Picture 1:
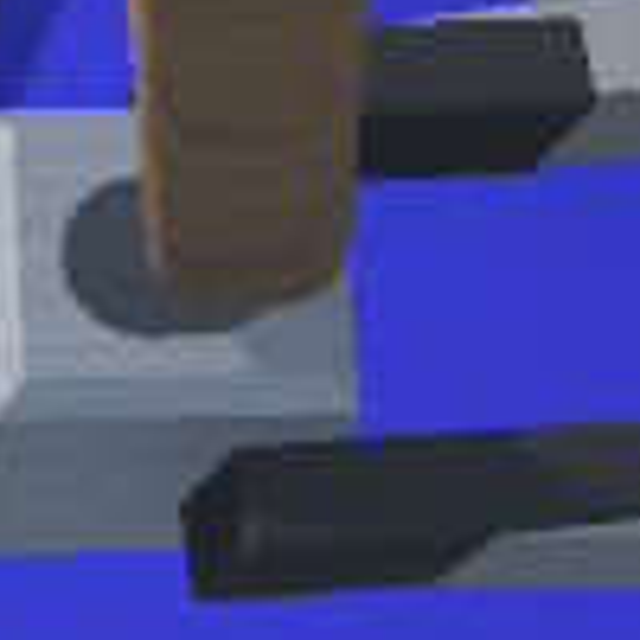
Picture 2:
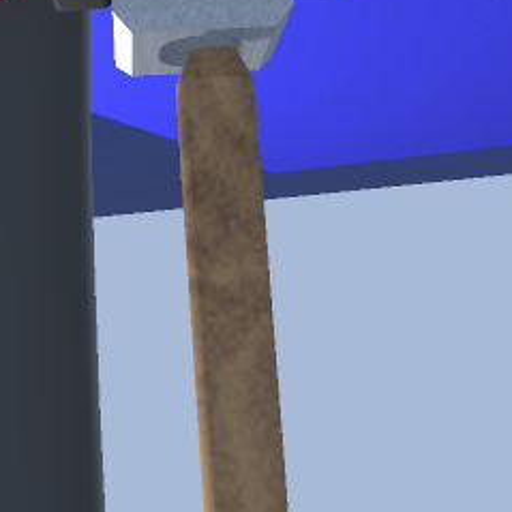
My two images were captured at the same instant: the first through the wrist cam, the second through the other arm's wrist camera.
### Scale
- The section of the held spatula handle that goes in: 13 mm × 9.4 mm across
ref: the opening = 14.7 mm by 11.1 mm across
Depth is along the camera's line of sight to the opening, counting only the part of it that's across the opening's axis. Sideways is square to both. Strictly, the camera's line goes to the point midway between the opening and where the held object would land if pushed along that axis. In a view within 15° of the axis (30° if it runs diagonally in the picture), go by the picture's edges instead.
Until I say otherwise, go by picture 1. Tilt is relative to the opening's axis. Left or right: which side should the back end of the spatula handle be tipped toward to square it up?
Right

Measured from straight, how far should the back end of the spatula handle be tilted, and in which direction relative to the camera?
3.2°, away from the camera

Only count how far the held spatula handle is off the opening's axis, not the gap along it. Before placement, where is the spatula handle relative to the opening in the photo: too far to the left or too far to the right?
It's too far to the right.
